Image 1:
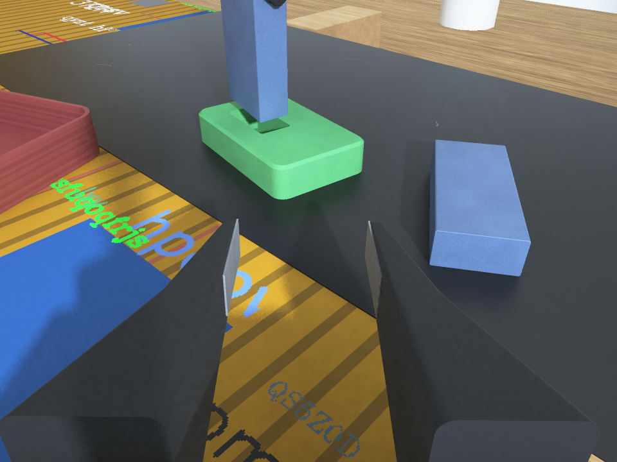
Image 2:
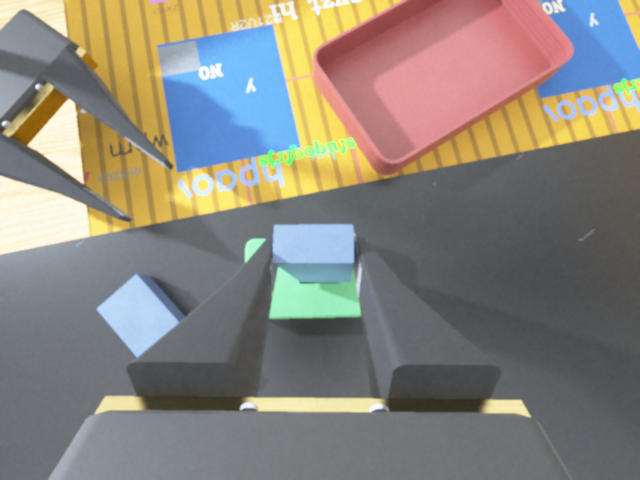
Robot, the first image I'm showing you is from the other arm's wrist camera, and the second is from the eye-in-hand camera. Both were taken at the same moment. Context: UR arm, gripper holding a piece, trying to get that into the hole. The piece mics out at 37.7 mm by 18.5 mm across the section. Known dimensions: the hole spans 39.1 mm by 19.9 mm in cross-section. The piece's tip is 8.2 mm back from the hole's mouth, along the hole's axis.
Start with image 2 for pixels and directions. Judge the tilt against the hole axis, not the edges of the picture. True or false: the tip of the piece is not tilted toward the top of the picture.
True
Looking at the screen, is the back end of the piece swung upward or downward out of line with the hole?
upward
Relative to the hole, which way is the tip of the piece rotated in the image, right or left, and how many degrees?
Right, 5 degrees
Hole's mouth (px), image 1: (258, 118)
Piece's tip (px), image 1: (258, 105)
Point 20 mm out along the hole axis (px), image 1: (256, 85)
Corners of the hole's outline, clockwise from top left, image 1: (227, 112), (256, 105), (291, 125), (261, 134)
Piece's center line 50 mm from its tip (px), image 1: (253, 17)
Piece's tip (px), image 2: (325, 269)
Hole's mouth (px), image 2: (324, 270)
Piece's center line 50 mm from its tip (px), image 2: (319, 257)
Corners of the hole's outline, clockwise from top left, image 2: (298, 257), (350, 256), (351, 283), (298, 284)
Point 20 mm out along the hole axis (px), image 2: (325, 267)
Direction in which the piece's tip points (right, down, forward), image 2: [0.08, 0.22, 0.97]
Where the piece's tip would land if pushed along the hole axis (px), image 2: (324, 270)
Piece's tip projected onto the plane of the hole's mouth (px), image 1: (258, 118)
